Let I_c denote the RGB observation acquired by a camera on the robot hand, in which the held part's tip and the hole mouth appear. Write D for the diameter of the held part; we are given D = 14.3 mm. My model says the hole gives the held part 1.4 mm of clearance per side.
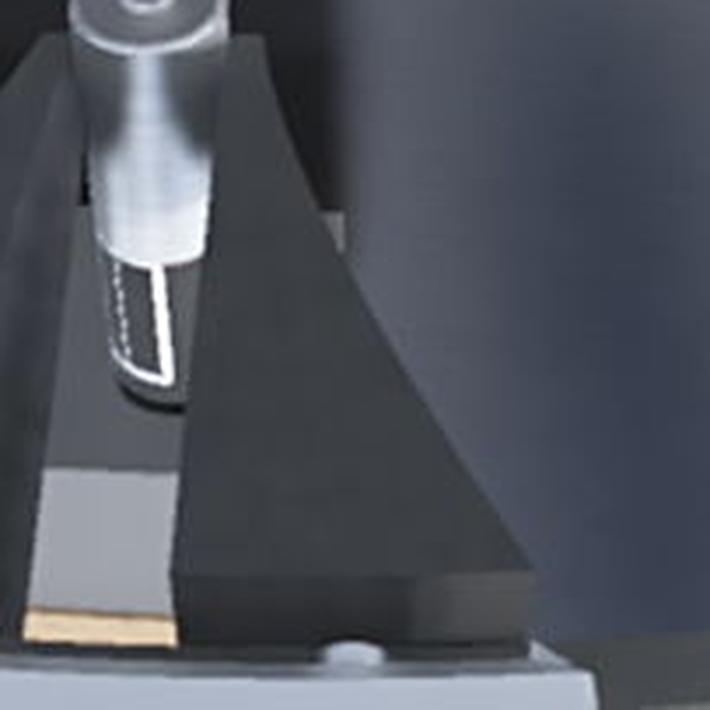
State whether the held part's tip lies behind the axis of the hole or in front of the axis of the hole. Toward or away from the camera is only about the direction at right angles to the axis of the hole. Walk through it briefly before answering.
Tip at [177, 355], hole at [176, 365]
Gap along the axis ≈ 22.7 mm
Pushed straight in, it lands at [188, 477]
Its miss has a component of 112.3 px toward the viewer
Scale that way ≈ 6.05 px/mm
Offset = 112.3 / 6.05 = 18.6 mm
Final answer: in front
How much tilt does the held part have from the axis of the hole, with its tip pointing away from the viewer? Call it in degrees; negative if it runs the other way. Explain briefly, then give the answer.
Tip at [177, 355]
30 mm back along its center line: [160, 161]
If it were straight, that would be at [161, 154]
The difference has a component of 6.1 px toward the viewer
At about 6.59 px/mm, that's 6.1 / 6.59 = 0.9 mm
Its tail end leans asin(0.9 / 30) = 2° that way, so its tip points away from the viewer
Final answer: 2
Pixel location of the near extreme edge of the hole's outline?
[181, 415]
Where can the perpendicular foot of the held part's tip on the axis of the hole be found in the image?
[166, 241]
